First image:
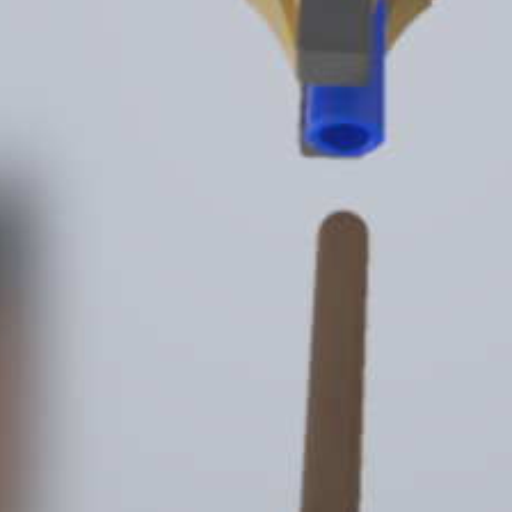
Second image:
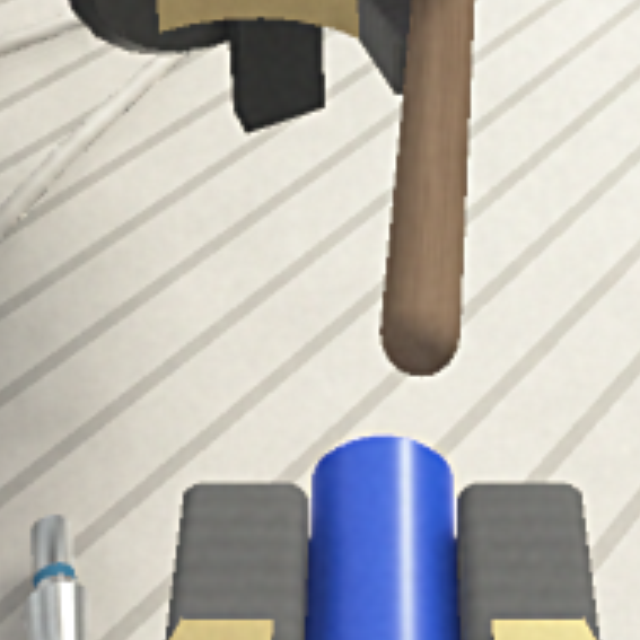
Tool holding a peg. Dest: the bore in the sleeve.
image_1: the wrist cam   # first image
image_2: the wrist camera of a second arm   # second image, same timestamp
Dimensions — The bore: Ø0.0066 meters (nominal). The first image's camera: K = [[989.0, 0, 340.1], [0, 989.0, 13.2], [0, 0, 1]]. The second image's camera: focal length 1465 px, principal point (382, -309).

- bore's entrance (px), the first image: (345, 138)
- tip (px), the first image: (344, 212)
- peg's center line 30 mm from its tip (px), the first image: (330, 490)
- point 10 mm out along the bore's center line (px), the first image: (343, 213)
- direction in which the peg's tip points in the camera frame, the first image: [0.05, -0.84, 0.54]
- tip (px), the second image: (417, 367)
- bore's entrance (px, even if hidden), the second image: (382, 476)
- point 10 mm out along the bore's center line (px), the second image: (382, 350)
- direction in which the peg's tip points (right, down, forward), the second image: [-0.08, 0.50, -0.86]
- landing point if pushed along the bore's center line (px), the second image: (420, 477)
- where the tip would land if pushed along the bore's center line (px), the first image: (346, 149)
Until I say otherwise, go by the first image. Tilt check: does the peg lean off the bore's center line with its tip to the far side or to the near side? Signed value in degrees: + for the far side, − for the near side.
-5
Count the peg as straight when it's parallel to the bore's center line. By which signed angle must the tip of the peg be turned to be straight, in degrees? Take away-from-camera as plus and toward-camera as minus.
+5°
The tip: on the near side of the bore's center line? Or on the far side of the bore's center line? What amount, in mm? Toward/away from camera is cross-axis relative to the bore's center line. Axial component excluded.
far side, 3 mm
